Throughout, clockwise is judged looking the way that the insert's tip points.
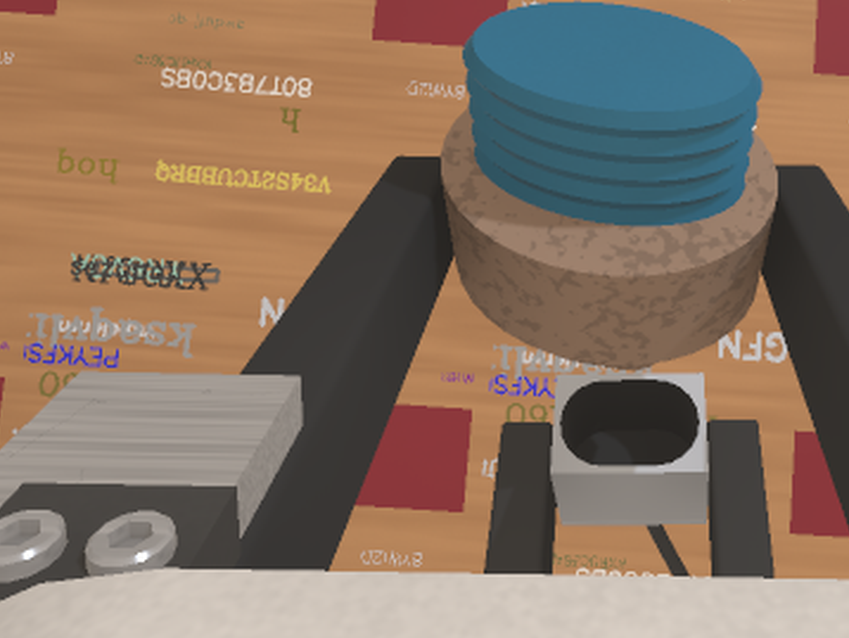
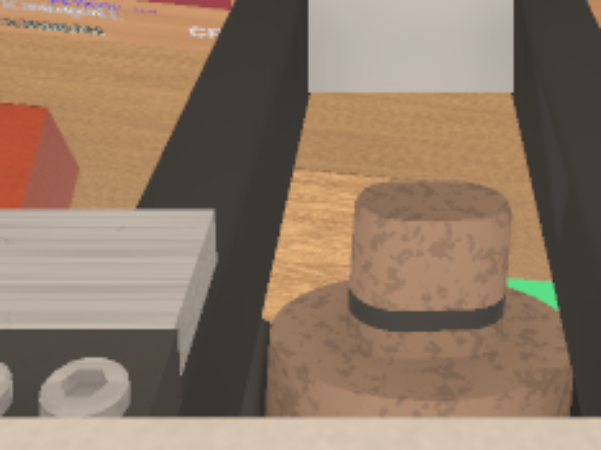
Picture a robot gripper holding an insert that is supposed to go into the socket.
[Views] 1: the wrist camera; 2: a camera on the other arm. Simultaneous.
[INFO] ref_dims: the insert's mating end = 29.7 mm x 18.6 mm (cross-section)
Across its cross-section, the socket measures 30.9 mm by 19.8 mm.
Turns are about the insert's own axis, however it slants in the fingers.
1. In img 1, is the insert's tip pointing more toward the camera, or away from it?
Away
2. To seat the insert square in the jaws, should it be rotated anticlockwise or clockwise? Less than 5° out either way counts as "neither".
Anticlockwise
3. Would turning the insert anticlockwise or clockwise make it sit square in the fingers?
Anticlockwise
